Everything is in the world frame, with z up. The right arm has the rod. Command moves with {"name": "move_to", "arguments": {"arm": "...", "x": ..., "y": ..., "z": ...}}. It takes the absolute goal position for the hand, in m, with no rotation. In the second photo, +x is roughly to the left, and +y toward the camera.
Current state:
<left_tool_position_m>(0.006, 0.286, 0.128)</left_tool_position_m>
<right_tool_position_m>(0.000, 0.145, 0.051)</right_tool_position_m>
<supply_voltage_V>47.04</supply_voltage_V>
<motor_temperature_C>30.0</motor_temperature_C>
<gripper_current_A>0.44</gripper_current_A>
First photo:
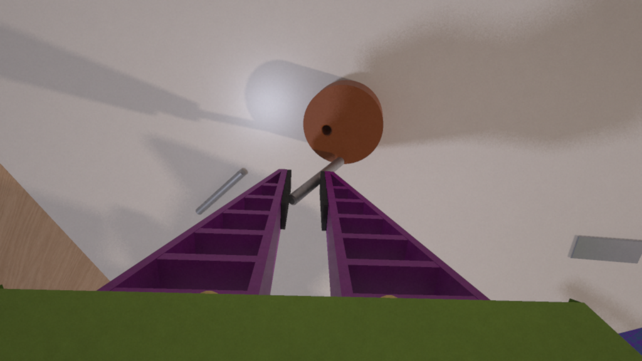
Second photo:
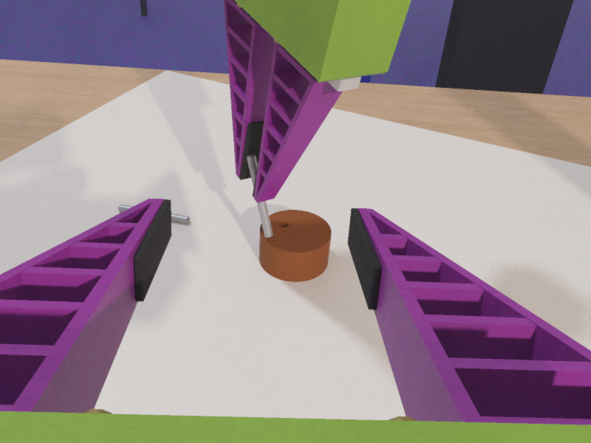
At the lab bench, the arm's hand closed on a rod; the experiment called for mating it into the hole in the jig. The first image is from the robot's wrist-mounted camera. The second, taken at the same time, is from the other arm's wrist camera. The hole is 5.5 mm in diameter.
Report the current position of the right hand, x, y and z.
(0.000, 0.145, 0.051)
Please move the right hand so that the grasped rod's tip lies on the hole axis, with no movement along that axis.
{"name": "move_to", "arguments": {"arm": "right", "x": -0.010, "y": 0.130, "z": 0.051}}
